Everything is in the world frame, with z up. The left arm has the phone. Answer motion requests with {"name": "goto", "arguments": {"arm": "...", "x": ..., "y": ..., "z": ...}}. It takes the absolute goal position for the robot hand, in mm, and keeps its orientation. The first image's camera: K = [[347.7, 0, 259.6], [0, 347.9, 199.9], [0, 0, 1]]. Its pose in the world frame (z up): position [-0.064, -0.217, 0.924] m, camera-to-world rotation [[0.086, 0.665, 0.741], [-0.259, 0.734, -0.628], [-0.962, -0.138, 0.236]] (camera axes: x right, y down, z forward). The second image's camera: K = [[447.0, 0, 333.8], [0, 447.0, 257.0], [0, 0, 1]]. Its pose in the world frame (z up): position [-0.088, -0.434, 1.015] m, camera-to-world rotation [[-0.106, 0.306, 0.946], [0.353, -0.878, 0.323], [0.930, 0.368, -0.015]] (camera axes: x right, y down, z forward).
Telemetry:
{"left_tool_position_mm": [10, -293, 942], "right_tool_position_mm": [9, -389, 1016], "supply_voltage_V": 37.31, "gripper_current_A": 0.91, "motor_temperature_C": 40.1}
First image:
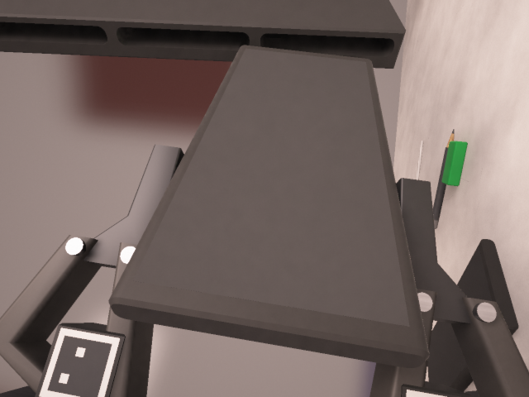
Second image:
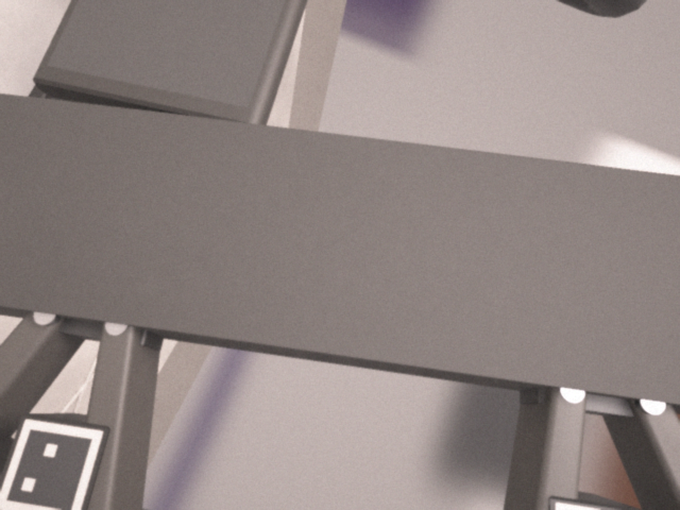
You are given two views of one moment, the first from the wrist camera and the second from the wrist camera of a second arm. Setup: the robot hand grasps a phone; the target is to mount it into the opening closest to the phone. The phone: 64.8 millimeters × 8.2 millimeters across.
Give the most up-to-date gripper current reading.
0.91 A
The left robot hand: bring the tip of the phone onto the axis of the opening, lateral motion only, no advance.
{"name": "goto", "arguments": {"arm": "left", "x": 7, "y": -295, "z": 931}}
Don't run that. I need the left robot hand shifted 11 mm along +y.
{"name": "goto", "arguments": {"arm": "left", "x": 10, "y": -282, "z": 942}}
